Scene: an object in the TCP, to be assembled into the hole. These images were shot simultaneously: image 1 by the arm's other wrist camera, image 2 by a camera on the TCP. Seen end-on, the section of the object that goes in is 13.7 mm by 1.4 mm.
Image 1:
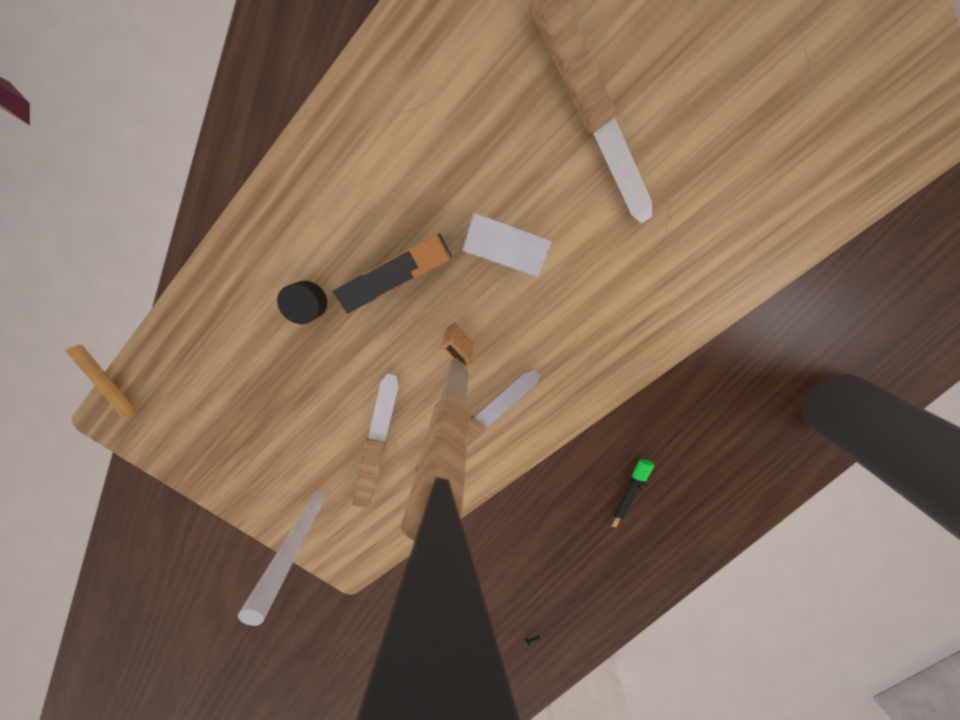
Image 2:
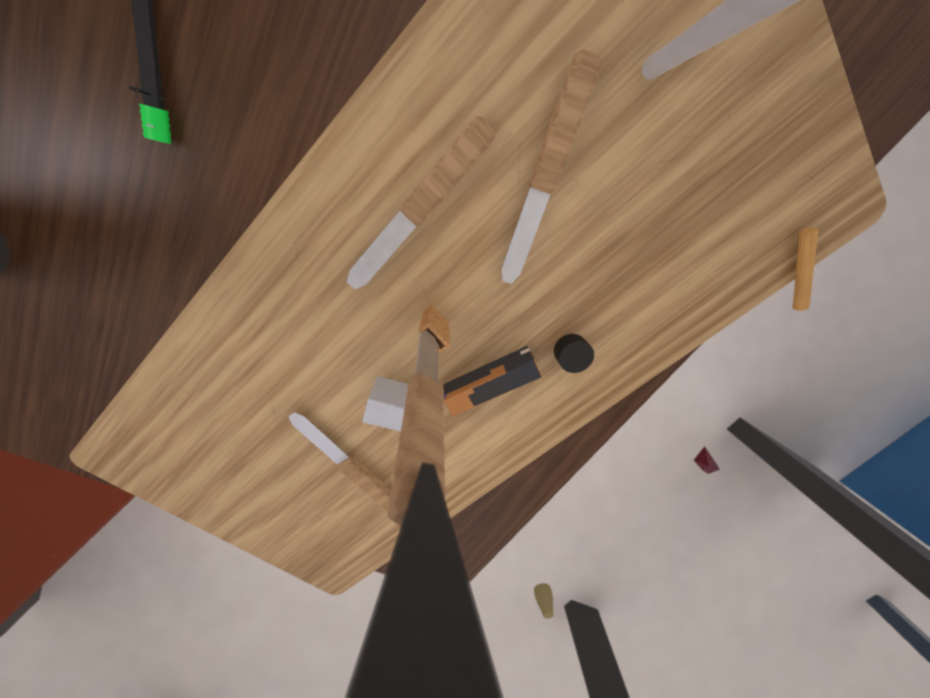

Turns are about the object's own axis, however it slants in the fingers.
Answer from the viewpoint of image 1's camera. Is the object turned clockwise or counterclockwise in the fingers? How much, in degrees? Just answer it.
28° clockwise
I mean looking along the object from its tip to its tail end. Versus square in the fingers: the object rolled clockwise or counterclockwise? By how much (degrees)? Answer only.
28° counterclockwise
